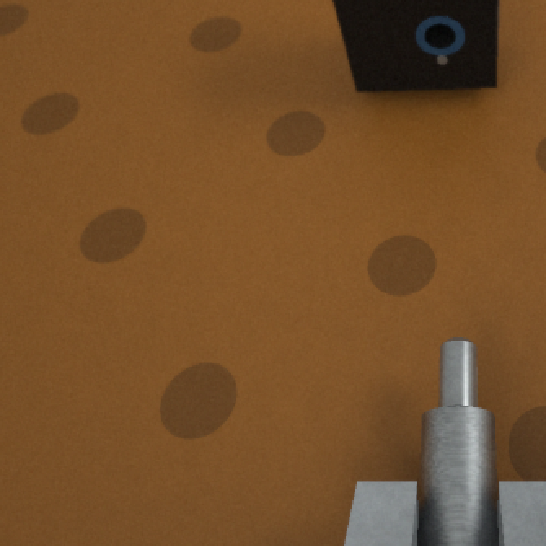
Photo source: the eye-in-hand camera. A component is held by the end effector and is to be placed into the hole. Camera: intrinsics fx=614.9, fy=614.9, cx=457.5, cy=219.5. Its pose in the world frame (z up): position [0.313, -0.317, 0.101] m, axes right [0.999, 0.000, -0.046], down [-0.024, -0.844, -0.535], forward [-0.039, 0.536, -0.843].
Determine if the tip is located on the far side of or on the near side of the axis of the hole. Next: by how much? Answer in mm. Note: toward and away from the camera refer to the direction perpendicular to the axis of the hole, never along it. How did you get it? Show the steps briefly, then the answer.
Tip at x=458, y=342, hole at x=440, y=36
Gap along the axis ≈ 60.8 mm
Pushed straight in, it lands at x=458, y=56
Its miss has a component of 19.8 px to the far side
Scale that way ≈ 3.89 px/mm
Offset = 19.8 / 3.89 = 5.1 mm
So: 5.1 mm to the far side

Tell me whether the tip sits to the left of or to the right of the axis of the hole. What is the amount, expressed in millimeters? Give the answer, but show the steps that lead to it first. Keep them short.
Tip at x=458, y=342, hole at x=440, y=36
Gap along the axis ≈ 60.8 mm
Pushed straight in, it lands at x=458, y=56
Its miss has a component of 18.4 px right
Scale that way ≈ 5.03 px/mm
Offset = 18.4 / 5.03 = 3.7 mm
So: 3.7 mm right

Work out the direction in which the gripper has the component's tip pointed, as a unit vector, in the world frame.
[0.00, 1.00, -0.01]

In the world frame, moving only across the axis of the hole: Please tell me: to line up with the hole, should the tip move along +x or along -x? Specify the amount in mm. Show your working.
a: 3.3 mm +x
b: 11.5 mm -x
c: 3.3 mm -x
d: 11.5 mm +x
Move right ≈ -3.7 mm, along [1.00, 0.00, -0.07]
Move to the far side ≈ -5.1 mm, along [-0.07, 0.00, -1.00]
x: -3.7 × 1.0 + -5.1 × -0.07 = -3.3 mm
So: c

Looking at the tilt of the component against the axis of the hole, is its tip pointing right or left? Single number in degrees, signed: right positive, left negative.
0

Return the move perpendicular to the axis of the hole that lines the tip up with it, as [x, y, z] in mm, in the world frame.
[-3.3, 0.0, 5.3]

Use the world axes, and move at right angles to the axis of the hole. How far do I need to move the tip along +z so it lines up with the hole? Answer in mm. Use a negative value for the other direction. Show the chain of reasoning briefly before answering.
Move right ≈ -3.7 mm, along [1.00, 0.00, -0.07]
Move to the far side ≈ -5.1 mm, along [-0.07, 0.00, -1.00]
z: -3.7 × -0.07 + -5.1 × -1.0 = 5.4 mm
So: +5.4
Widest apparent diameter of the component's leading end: 26 px
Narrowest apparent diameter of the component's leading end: 10 px
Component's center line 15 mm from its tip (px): x=458, y=446
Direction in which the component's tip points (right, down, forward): [0.00, -0.84, 0.55]
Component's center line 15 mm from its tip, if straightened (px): x=458, y=447
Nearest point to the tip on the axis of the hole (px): x=433, y=329
